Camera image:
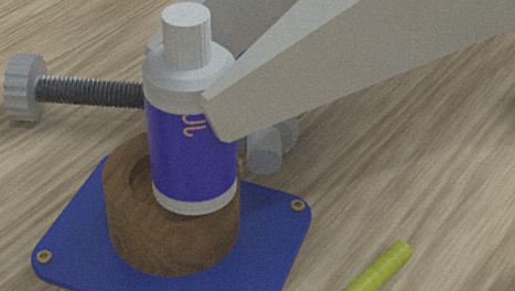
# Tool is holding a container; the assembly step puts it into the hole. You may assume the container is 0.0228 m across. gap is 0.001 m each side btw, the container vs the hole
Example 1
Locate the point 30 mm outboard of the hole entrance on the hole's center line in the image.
[165, 90]
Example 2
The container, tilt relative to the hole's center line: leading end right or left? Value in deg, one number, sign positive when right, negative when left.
0
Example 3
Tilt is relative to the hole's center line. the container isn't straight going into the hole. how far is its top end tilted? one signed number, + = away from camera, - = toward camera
+3°
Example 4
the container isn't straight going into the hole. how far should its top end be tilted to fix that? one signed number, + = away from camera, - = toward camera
-3°
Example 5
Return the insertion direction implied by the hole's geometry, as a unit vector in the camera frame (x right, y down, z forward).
[-0.01, 0.75, 0.66]
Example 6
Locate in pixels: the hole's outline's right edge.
[213, 169]
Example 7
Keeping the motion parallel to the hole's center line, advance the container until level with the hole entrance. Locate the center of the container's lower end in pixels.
[195, 201]
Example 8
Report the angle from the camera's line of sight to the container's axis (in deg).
48
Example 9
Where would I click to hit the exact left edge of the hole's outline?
[128, 174]
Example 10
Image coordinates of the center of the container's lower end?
[195, 191]
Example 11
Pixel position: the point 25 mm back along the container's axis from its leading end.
[191, 119]
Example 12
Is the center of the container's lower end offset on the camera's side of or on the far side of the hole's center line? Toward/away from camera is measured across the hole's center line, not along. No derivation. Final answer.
Camera's side
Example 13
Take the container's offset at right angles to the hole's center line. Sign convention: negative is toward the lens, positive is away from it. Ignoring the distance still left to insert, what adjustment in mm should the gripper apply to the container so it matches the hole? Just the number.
12.5
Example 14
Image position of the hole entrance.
[171, 172]
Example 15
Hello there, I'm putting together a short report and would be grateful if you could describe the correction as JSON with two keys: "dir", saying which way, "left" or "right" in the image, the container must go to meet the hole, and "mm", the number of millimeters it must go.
{"dir": "left", "mm": 6.4}
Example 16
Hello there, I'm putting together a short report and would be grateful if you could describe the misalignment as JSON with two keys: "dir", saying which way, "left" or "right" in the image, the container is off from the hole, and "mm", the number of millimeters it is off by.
{"dir": "right", "mm": 6.4}
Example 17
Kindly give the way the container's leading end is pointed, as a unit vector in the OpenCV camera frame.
[0.00, 0.78, 0.63]
